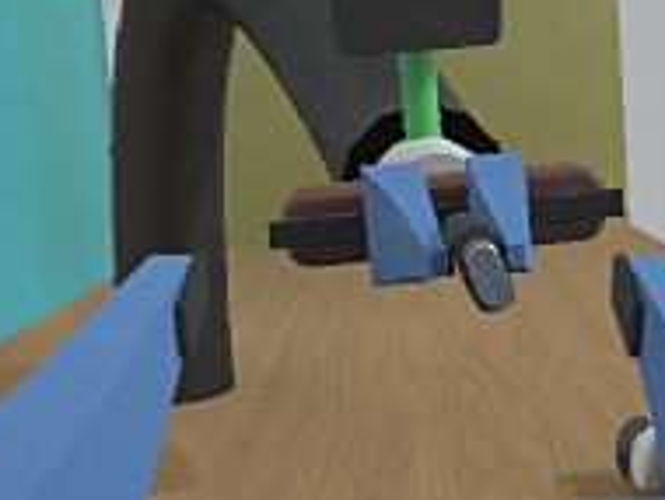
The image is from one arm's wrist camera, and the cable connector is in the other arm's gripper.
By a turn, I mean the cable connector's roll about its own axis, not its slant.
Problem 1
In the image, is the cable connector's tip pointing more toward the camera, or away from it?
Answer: Toward
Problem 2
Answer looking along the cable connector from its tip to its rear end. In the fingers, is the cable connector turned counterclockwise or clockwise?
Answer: Counterclockwise
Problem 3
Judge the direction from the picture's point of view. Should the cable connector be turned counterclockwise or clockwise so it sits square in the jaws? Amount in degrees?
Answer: Clockwise, 16.1 degrees
